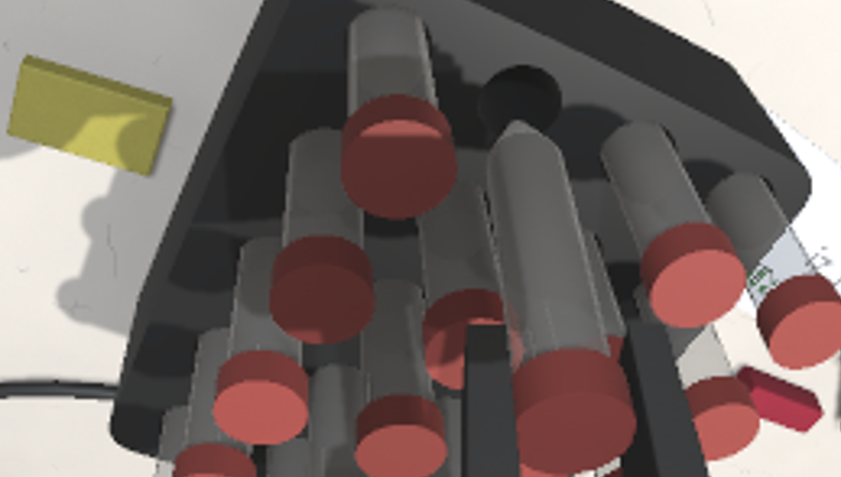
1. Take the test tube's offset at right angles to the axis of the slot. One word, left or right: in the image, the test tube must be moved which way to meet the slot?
right

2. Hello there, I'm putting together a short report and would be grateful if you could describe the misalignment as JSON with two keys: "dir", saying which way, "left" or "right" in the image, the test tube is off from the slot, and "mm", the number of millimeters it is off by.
{"dir": "left", "mm": 2}

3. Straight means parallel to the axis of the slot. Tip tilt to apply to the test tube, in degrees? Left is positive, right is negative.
+3°

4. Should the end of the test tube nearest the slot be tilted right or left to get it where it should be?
left

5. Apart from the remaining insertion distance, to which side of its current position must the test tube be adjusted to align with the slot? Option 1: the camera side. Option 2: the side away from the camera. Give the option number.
1

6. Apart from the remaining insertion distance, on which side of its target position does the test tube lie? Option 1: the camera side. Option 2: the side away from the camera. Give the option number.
2
